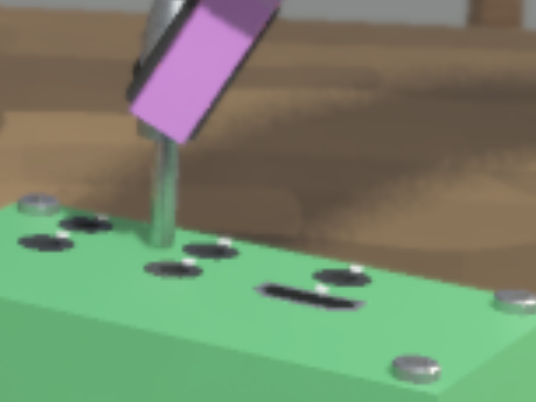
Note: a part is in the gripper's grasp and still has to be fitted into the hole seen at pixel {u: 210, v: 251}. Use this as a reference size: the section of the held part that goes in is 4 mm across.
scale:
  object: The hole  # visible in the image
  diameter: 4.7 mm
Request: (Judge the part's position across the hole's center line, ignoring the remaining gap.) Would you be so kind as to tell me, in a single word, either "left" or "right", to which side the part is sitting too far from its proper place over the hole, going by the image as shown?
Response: left
